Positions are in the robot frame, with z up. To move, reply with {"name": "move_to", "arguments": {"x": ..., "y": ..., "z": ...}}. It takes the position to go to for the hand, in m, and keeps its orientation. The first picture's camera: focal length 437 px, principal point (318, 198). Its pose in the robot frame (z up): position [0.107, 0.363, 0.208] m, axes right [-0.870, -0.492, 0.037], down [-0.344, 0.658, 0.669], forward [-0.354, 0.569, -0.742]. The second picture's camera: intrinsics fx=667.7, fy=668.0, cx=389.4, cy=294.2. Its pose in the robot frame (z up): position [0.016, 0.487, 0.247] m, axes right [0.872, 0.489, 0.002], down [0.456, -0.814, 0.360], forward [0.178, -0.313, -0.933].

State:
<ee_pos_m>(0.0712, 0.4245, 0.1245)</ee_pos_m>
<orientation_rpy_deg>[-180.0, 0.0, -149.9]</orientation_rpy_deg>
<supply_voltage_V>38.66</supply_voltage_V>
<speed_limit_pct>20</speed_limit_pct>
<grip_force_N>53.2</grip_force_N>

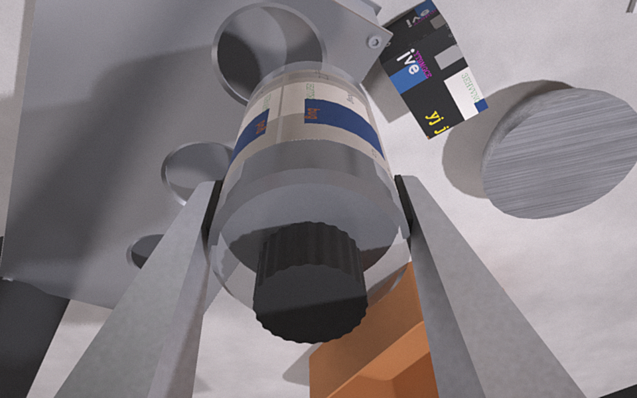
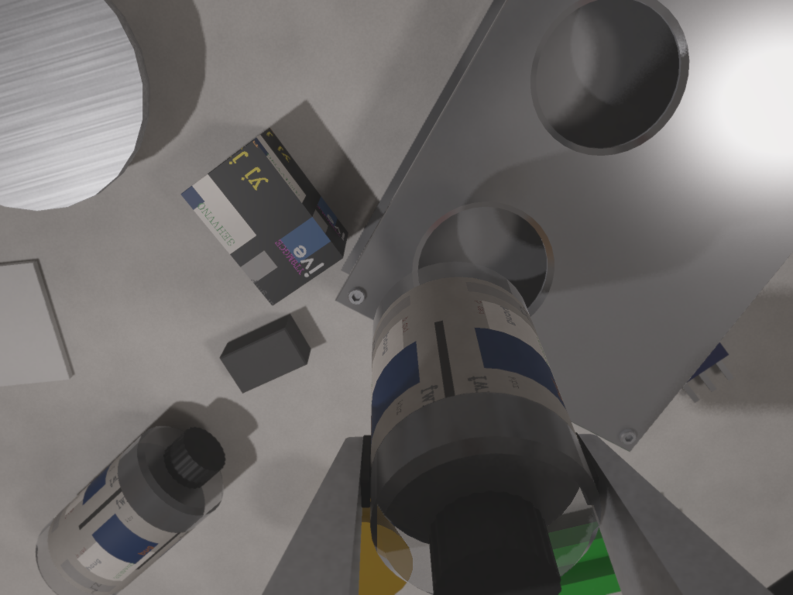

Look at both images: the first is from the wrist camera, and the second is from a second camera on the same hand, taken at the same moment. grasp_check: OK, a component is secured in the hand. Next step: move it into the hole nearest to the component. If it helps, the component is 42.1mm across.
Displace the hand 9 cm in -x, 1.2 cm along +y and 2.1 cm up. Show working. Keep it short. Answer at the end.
Now at (0.0712, 0.4245, 0.1245)
Move by (-0.0900, 0.0120, 0.0210)
x: 0.0712 - 0.0900 = -0.0188
y: 0.4245 + 0.0120 = 0.4365
z: 0.1245 + 0.0210 = 0.1455
=> {"name": "move_to", "arguments": {"x": -0.0188, "y": 0.4365, "z": 0.1455}}
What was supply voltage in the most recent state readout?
38.66 V
